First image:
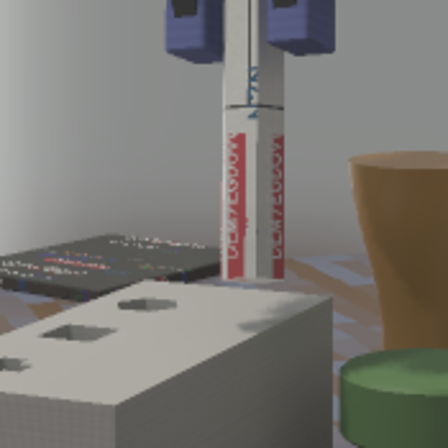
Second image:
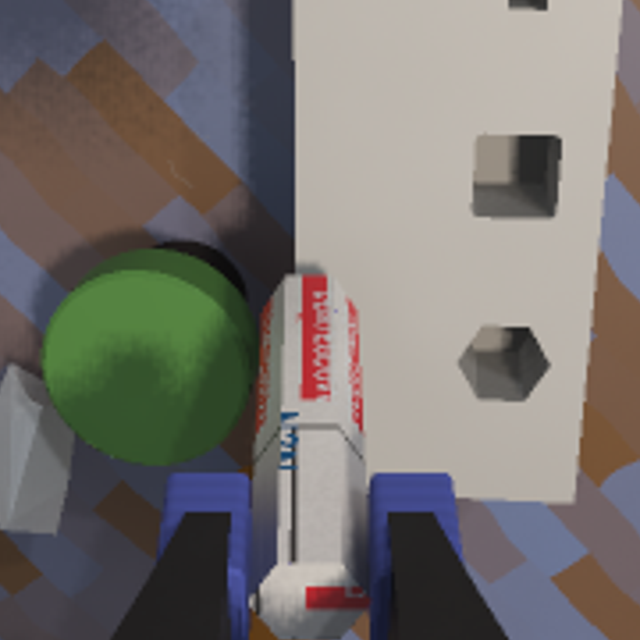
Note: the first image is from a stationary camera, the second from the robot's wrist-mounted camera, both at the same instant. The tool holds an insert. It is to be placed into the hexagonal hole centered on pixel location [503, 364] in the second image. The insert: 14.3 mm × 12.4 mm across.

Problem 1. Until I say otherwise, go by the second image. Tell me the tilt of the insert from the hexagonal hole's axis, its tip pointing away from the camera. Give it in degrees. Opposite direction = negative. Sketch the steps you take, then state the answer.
If it were straight, the insert would be seen about 21° from end-on
It's seen about 34° from end-on
Its back end leans 34 - 21 = 13° farther from the camera, so its tip points closer to the camera
Answer: -13

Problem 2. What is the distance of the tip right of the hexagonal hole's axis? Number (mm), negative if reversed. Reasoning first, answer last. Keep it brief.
Tip at [309, 310], hexagonal hole at [503, 364]
Gap along the axis ≈ 9.7 mm
Pushed straight in, it lands at [315, 289]
Its miss has a component of 192.8 px left
Scale that way ≈ 6.31 px/mm
Offset = 192.8 / 6.31 = 30.6 mm
Answer: -30.6

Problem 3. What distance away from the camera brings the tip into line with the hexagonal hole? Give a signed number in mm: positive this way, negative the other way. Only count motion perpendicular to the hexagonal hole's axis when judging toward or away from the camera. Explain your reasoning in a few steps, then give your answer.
The second image: tip at [309, 310], hexagonal hole at [503, 364]
The first image: tip at [252, 280], hexagonal hole at [147, 304]
Let g be the gap along the axis, d the offset away from the second image's camera, and s the offset to the right in the second image
s ≈ -30.6 mm
In the second image it looks -11.2 mm out along the axis: 0.39 g + 0.9 d + 0.18 s = -11.2
In the first image it looks 4.7 mm out along the axis: 0.98 g + 0.18 d + 0.1 s = 4.7
Solving: g = 9.9 mm, d = -10.6 mm
Answer: 10.6

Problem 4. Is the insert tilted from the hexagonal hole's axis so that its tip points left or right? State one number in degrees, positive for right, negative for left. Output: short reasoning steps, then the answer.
Tip at [309, 310]
50 mm back along its center line: [309, 547]
If it were straight, that would be at [264, 461]
The difference has a component of 46.5 px right
At about 8.57 px/mm, that's 46.5 / 8.57 = 5.4 mm
Its back end leans asin(5.4 / 50) = 6° that way, so its tip points left
Answer: -6
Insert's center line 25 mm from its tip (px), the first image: [253, 158]
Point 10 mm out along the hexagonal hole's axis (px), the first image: [147, 258]
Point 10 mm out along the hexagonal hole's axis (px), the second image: [506, 389]
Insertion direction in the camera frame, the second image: [0.10, -0.39, 0.92]
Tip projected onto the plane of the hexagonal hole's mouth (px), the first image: [252, 327]
